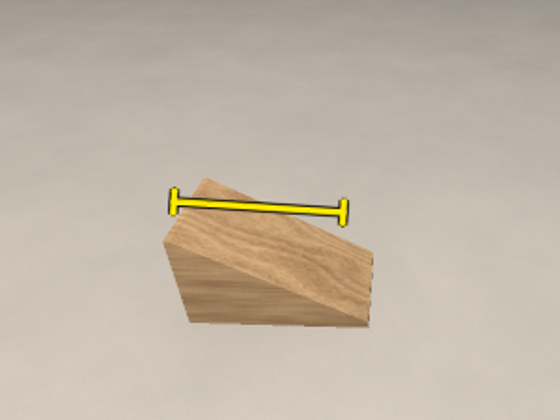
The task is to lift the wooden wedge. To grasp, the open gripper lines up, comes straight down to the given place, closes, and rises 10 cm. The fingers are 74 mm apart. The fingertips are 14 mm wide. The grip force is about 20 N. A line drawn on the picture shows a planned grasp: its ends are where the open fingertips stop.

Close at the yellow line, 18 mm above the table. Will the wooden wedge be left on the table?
Yes.
